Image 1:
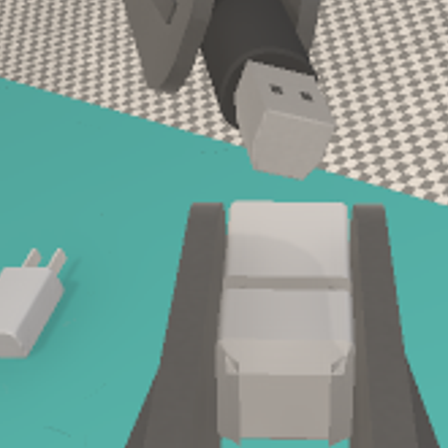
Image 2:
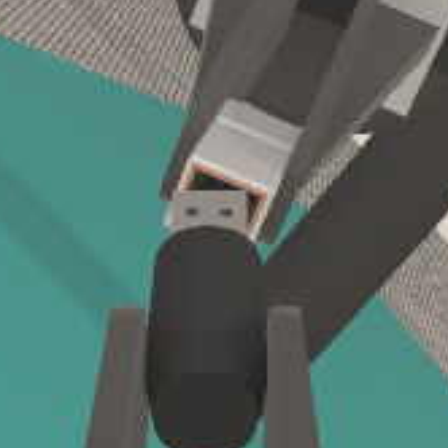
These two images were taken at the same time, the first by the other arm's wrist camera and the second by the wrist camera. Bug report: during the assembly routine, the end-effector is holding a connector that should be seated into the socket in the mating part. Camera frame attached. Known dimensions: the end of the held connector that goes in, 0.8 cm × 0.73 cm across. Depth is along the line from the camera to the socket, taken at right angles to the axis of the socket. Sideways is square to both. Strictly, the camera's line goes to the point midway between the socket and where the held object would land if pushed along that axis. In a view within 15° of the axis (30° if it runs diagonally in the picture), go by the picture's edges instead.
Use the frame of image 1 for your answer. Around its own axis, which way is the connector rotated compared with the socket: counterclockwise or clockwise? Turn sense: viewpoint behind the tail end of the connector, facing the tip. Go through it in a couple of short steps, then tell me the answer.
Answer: Across its tip, its midline runs from [254, 139] to [325, 155]
Matched to the socket, that would run from [252, 150] to [327, 144]
So it's rolled about 20° counterclockwise
=> Counterclockwise
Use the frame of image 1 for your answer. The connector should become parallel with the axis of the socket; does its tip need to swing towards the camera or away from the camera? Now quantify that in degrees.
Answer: Towards, 1 degree
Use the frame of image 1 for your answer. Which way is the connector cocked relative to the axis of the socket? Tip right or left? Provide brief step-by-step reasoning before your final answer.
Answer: Tip at [290, 147]
30 mm back along its center line: [243, 29]
If it were straight, that would be at [293, 33]
The difference has a component of 49.5 px left
At about 7.97 px/mm, that's 49.5 / 7.97 = 6.2 mm
Its tail end leans asin(6.2 / 30) = 12° that way, so its tip points right
=> Right
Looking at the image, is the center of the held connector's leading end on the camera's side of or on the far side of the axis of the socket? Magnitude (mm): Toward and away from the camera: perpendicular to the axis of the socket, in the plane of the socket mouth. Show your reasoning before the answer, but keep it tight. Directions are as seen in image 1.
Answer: Image 1: tip at [290, 147], socket at [288, 245]
Image 2: tip at [209, 218], socket at [217, 209]
Let g be the gap along the axis, d the offset away from image 1's camera, and s the offset to the right in image 1
s ≈ -0.1 mm
In image 1 it looks 10.3 mm out along the axis: 0.55 g - 0.84 d = 10.3
In image 2 it looks 1.3 mm out along the axis: 0.45 g + 0.89 d + 0.08 s = 1.3
Solving: g = 11.8 mm, d = -4.5 mm
=> Camera's side, 4.5 mm
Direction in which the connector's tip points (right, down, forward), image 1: [0.20, 0.50, -0.84]
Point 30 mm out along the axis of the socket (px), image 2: [155, 327]
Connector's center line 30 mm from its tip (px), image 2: [206, 369]
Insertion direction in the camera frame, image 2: [0.22, -0.42, 0.88]
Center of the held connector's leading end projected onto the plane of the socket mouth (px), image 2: [230, 178]
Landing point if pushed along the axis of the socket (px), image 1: [288, 206]
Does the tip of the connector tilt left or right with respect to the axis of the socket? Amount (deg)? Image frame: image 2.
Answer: Left, 12 degrees
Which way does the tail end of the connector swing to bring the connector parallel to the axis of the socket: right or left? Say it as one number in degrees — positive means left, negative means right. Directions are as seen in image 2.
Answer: 12
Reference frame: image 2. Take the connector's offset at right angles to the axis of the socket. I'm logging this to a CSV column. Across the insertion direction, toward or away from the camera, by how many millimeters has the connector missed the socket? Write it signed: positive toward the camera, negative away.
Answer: 4.5
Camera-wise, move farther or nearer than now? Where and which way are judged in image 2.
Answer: Farther
